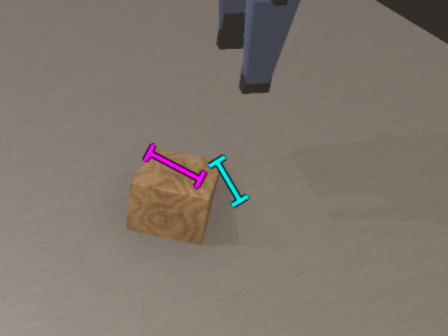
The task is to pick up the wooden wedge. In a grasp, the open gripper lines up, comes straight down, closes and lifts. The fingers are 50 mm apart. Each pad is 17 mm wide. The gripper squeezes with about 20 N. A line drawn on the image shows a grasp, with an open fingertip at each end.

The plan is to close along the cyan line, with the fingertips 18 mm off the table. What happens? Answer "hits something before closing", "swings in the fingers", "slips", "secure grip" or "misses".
slips
